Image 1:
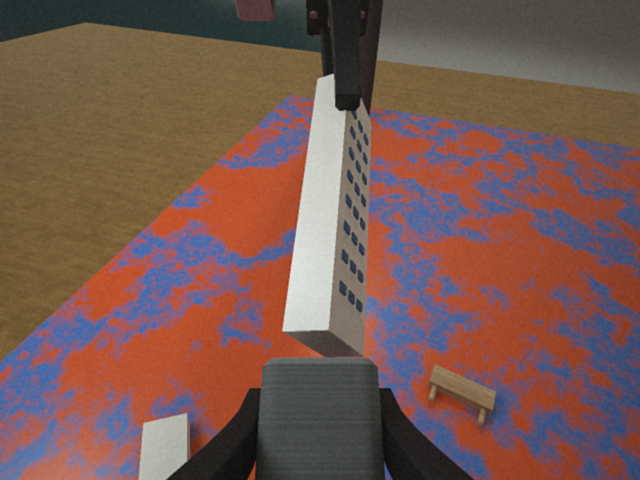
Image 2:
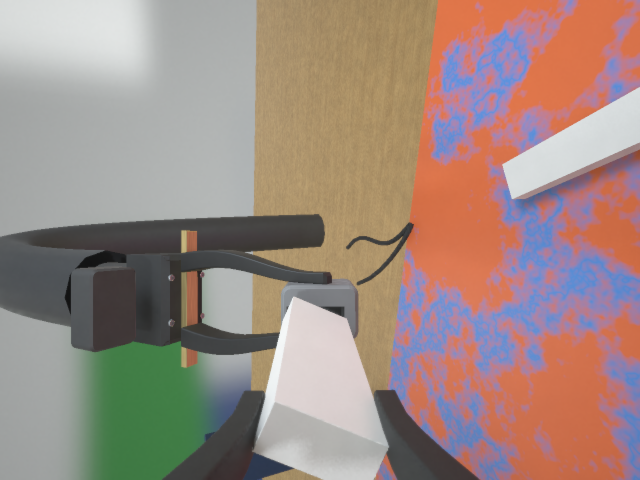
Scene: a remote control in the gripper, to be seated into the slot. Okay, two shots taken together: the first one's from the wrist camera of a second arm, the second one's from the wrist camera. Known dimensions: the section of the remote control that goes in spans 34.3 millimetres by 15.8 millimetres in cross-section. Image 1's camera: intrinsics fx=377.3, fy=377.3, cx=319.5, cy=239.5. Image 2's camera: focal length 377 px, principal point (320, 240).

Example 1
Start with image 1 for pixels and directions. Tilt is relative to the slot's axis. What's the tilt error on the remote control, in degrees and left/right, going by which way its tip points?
5° left
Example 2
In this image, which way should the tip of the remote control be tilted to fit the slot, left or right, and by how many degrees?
Right, 5 degrees
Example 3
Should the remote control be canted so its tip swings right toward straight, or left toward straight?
Right
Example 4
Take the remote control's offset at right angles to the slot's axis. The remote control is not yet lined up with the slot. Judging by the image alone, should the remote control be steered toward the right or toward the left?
Toward the right
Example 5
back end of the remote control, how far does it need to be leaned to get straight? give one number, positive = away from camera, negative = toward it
-2°
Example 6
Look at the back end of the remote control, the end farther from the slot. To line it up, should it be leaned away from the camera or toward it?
Toward it
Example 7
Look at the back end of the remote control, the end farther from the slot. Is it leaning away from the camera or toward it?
Away
